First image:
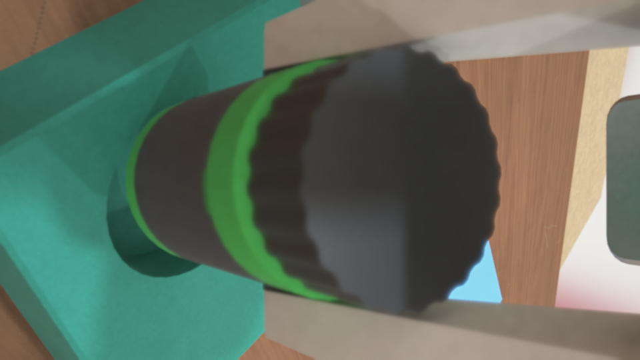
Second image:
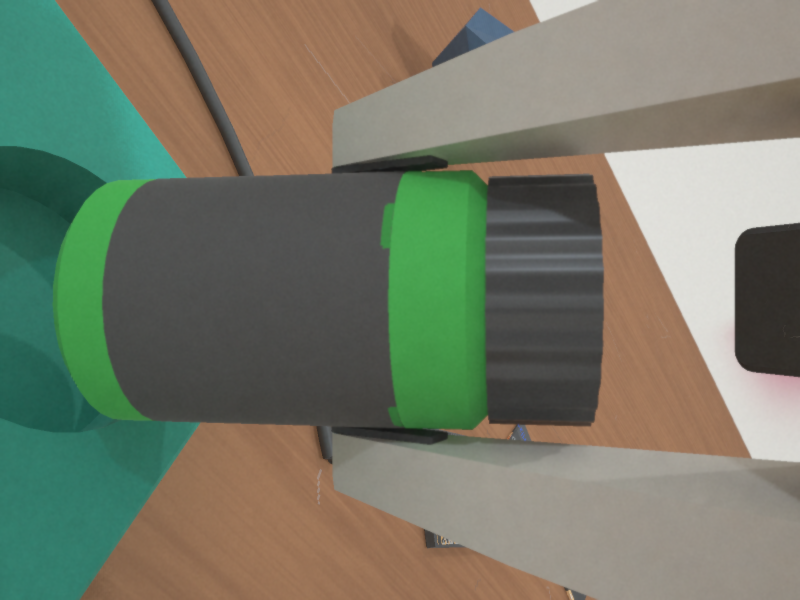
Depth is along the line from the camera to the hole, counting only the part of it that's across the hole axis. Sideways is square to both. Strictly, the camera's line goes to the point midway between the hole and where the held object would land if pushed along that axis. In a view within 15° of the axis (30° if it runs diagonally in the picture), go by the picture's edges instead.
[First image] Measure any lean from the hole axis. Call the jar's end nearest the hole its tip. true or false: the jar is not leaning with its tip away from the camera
false
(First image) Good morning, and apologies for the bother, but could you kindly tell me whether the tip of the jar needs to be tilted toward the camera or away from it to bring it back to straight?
Toward
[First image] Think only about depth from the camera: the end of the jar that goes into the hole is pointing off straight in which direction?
Away from the camera
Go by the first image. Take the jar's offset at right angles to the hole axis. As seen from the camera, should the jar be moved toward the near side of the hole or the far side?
far
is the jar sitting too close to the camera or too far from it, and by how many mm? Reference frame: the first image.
too close to the camera, 5 mm
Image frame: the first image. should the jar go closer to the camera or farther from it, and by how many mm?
farther from the camera, 5 mm
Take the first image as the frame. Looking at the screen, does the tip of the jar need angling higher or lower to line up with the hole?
Higher
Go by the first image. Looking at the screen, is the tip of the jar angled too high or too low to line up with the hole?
Too low
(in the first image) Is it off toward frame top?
Yes
